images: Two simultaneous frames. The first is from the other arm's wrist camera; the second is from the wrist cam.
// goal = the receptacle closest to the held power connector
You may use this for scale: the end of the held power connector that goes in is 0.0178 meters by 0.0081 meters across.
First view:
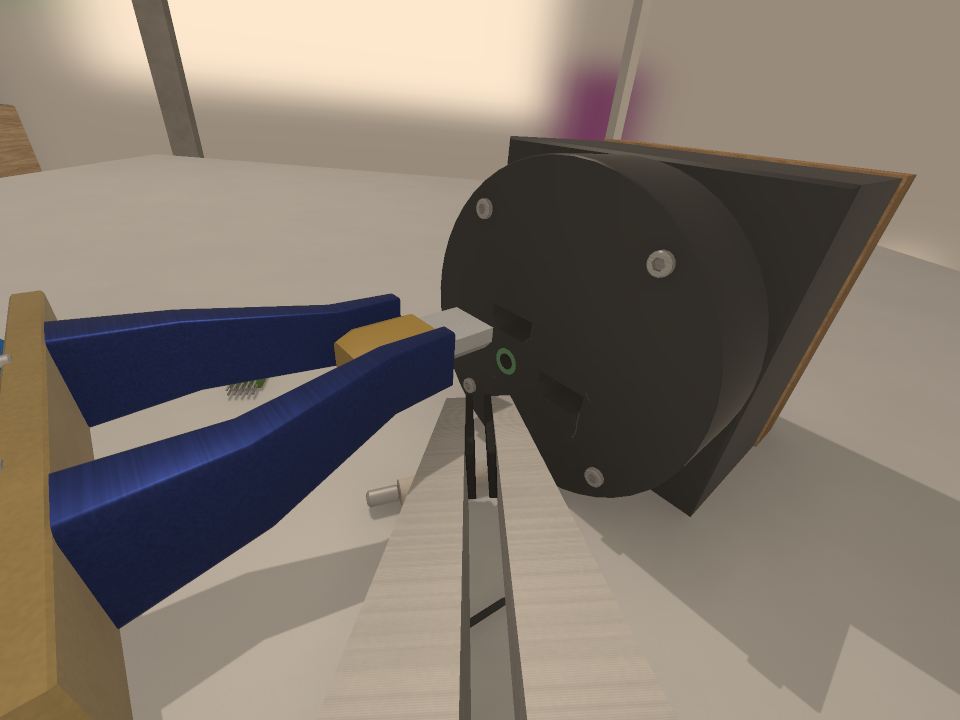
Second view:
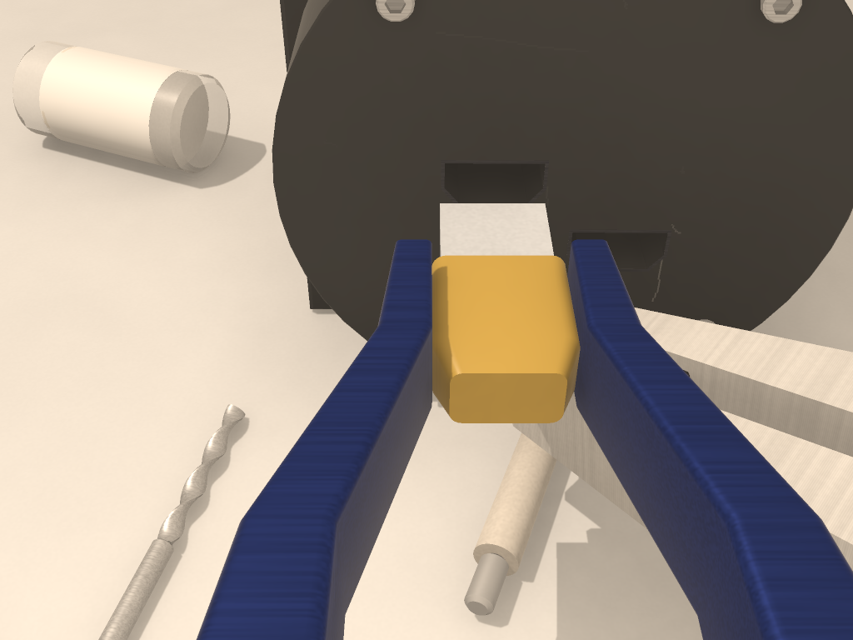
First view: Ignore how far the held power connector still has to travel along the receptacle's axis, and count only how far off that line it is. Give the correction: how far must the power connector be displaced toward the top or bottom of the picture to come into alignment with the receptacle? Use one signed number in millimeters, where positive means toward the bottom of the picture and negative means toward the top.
+2.4 mm

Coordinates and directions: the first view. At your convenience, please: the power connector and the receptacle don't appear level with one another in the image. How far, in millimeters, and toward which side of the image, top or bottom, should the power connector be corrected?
Toward the bottom, 2.4 mm
